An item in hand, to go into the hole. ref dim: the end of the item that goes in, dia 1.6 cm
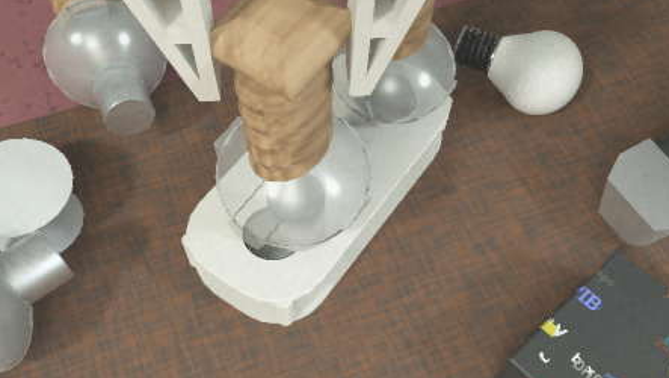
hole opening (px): x=273, y=232
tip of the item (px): x=298, y=228
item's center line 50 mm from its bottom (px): x=289, y=117
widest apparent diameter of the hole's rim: 58 px
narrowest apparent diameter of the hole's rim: 49 px
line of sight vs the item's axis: 29 degrees
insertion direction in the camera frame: [-0.03, 0.40, 0.92]
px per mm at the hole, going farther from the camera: 2.9
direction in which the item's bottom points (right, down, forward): [-0.01, 0.36, 0.93]
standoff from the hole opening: 3.9 mm
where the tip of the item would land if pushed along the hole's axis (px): x=299, y=235
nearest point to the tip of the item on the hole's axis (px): x=272, y=225
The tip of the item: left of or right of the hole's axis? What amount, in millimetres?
right, 7.5 mm
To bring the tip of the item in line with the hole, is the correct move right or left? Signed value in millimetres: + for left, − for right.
7.5
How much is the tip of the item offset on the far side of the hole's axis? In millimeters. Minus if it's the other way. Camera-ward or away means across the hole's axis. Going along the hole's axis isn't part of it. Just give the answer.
-1.6
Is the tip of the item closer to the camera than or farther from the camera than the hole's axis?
closer
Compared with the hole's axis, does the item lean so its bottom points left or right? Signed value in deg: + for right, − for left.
1
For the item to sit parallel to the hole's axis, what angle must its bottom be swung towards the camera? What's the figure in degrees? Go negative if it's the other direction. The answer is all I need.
3
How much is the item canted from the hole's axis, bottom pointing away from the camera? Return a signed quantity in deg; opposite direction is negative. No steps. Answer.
3
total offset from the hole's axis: 7.7 mm
